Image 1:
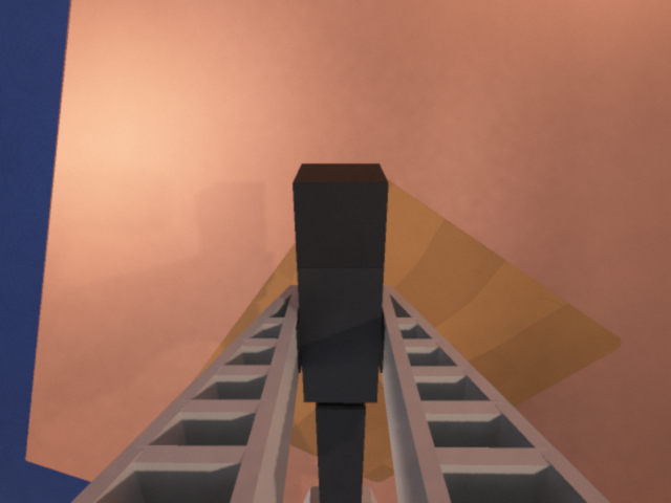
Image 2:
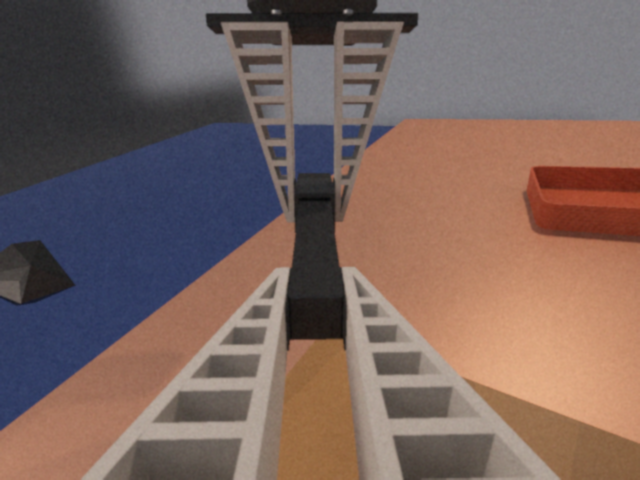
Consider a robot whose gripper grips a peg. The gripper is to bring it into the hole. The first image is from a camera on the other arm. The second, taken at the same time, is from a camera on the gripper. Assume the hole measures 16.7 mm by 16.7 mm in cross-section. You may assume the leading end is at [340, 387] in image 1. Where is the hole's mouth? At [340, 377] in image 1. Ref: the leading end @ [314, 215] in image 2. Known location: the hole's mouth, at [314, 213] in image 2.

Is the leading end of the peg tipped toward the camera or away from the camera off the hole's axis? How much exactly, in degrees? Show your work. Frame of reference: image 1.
Leading end at [340, 387]
50 mm back along its center line: [340, 478]
If it were straight, that would be at [340, 488]
The difference has a component of 9.5 px away from the camera
At about 2.49 px/mm, that's 9.5 / 2.49 = 3.8 mm
Its back end leans asin(3.8 / 50) = 4° that way, so its leading end points toward the camera
Answer: Toward, 4°
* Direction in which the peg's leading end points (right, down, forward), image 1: [-0.01, -0.88, -0.48]
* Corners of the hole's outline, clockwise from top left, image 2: [298, 197], [330, 197], [330, 228], [299, 228]
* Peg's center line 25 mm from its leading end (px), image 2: [315, 234]
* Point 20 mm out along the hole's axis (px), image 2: [314, 223]
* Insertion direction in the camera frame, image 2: [-0.02, -0.33, 0.95]
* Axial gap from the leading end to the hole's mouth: 4.6 mm
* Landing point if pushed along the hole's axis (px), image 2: [314, 213]
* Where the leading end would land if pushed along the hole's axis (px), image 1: [340, 377]
